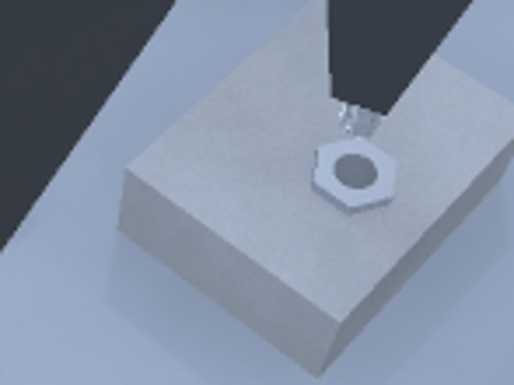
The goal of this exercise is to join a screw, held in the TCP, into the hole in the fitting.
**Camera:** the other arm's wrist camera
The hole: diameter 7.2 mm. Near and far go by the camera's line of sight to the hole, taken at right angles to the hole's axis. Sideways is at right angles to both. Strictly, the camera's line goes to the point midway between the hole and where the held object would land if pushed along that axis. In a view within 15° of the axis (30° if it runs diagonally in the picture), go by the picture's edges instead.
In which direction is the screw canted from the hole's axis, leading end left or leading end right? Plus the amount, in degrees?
Unclear from this view: probably between 7.0 deg left and 28.0 deg right. I'd look again from closer, or from another side.
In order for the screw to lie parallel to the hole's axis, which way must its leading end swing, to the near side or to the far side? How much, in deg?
Hard to tell from this view: somewhere between 17.0 deg to the near side and 17.0 deg to the far side. I'd look again from closer, or from another side.
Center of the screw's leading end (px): [357, 125]
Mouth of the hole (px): [355, 171]
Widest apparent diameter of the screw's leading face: 38 px
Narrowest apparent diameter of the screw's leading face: 28 px
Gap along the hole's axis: 12.0 mm
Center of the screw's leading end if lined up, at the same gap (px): [372, 124]
